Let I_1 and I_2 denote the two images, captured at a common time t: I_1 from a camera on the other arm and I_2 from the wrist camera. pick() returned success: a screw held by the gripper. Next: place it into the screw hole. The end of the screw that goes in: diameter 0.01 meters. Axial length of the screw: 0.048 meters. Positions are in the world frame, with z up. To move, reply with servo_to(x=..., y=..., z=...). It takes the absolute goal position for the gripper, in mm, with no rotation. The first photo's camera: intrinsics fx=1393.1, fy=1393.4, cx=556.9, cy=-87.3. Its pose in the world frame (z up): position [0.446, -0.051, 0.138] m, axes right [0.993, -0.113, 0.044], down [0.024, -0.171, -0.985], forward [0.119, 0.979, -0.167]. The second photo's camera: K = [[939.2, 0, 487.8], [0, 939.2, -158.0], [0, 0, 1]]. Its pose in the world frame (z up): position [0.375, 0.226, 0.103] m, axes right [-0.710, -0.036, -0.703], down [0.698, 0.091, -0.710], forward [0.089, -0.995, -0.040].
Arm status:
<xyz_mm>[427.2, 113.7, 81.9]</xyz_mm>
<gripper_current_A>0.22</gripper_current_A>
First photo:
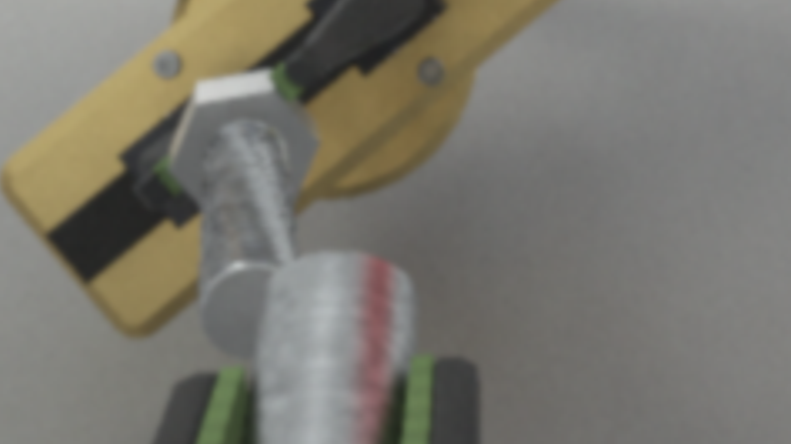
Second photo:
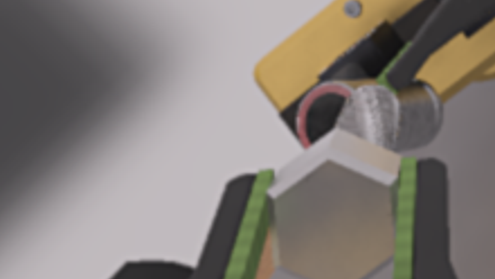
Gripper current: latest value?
0.22 A

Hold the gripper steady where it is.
servo_to(x=427.2, y=113.7, z=81.9)

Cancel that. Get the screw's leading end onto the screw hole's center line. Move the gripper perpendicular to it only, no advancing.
servo_to(x=435.5, y=111.5, z=85.9)
